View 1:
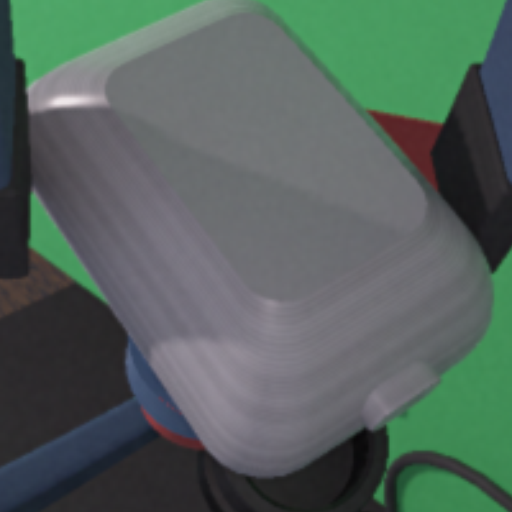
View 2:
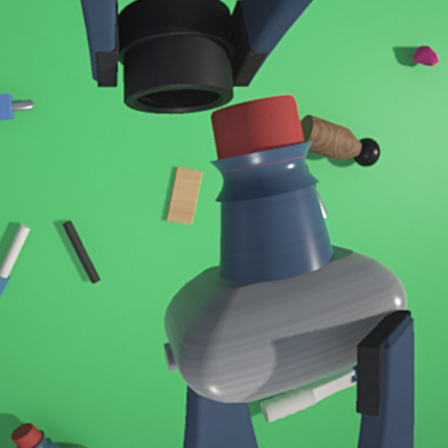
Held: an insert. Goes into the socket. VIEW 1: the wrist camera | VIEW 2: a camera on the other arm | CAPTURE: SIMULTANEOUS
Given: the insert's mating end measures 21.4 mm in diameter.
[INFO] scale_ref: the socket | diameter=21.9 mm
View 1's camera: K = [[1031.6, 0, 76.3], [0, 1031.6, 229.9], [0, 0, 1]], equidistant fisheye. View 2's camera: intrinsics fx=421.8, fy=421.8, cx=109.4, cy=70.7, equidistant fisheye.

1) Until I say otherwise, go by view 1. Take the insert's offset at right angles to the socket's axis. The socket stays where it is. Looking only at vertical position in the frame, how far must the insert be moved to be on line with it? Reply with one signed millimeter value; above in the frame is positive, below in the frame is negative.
-9 mm
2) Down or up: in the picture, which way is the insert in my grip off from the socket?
up
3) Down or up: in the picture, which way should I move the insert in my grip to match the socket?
down
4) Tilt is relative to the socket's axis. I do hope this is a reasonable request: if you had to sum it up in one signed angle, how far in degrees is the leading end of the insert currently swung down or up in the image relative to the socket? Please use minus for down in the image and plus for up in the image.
-9.2°
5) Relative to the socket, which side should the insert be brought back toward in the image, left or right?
Right
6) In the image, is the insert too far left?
Yes
